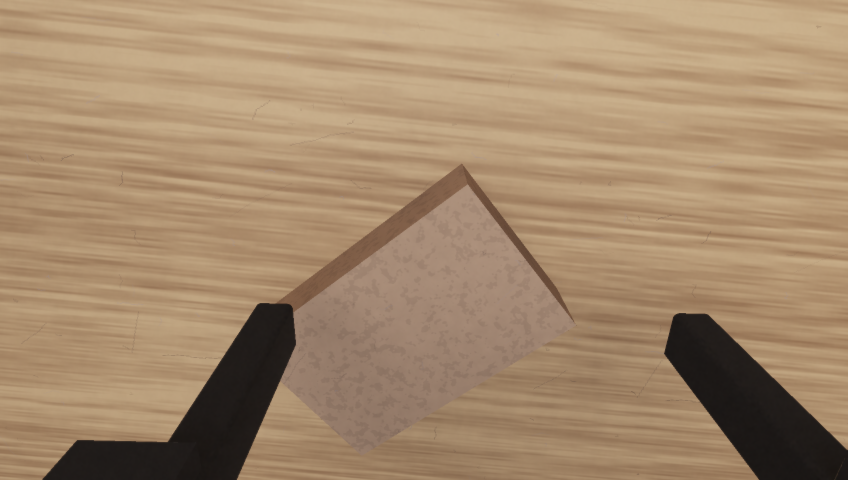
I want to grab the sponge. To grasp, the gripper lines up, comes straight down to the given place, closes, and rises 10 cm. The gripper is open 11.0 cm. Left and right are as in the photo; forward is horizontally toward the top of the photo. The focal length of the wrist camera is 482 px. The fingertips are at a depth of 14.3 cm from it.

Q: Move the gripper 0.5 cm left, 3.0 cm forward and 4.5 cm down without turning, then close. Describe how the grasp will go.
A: It slips out as the fingers close.
